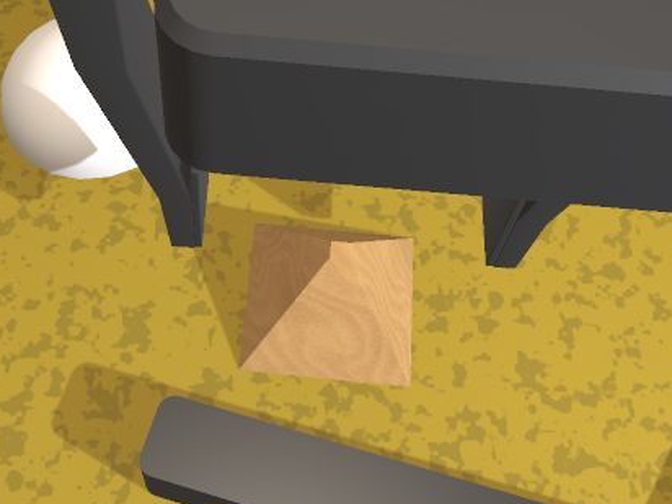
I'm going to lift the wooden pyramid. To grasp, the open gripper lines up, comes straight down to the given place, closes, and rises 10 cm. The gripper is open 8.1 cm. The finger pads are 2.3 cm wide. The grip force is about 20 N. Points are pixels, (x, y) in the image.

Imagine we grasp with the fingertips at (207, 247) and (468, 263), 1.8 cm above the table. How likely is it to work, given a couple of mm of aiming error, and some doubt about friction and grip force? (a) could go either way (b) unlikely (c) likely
a
